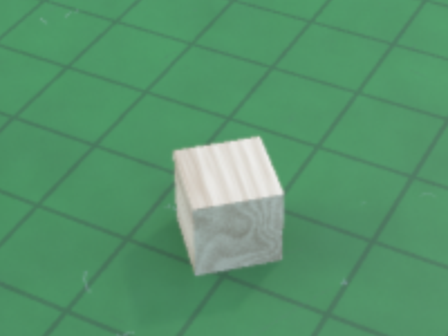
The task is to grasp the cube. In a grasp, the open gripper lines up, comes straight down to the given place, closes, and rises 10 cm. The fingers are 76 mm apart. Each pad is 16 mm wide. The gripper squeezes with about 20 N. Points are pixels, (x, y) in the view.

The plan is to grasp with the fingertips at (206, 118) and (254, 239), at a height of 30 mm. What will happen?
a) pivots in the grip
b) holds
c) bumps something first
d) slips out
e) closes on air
b
